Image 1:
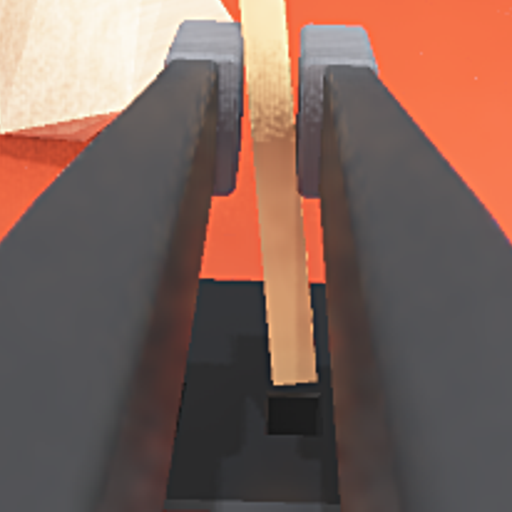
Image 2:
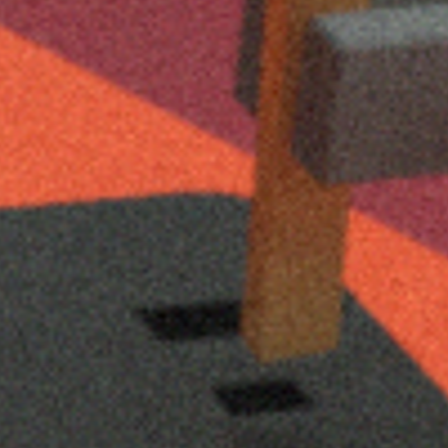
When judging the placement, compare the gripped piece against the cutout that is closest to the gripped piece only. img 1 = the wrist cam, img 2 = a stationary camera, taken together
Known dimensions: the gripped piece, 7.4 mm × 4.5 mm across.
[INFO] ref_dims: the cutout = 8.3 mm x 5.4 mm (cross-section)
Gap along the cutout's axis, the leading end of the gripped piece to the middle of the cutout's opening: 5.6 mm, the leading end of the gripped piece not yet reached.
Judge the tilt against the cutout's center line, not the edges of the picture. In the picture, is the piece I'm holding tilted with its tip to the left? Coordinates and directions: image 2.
No

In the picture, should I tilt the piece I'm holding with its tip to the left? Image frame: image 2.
Yes

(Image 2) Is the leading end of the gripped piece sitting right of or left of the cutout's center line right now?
Right

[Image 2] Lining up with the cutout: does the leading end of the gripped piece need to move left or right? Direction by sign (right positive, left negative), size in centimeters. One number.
-0.15

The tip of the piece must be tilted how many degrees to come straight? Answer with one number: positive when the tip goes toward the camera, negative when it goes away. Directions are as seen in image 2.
+9°

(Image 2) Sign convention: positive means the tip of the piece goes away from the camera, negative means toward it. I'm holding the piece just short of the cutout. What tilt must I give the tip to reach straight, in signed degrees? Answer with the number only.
-9

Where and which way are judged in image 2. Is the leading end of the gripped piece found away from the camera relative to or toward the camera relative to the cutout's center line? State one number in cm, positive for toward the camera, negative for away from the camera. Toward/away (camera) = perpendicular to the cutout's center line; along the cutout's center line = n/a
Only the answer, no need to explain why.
-0.06

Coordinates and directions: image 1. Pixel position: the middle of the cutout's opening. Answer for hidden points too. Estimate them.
[293, 413]

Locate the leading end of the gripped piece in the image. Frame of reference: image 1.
[294, 369]

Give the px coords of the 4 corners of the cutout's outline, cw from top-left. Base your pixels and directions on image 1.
[268, 393], [318, 394], [319, 434], [267, 432]

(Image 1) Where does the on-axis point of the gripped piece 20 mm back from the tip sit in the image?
[278, 180]

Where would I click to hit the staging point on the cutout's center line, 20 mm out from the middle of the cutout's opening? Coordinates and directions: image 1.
[301, 231]

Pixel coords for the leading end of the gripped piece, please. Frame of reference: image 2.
[288, 342]

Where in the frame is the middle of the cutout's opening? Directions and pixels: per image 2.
[264, 396]

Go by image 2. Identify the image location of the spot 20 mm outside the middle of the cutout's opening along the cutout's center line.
[288, 203]

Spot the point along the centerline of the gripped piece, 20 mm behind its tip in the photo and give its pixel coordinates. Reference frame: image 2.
[304, 161]

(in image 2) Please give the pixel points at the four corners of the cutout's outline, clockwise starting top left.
[211, 386], [296, 378], [319, 405], [233, 414]

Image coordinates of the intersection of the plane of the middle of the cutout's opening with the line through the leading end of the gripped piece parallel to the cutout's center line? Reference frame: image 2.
[281, 395]

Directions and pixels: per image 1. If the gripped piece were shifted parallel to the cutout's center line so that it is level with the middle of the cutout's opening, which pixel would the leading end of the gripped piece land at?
[292, 420]
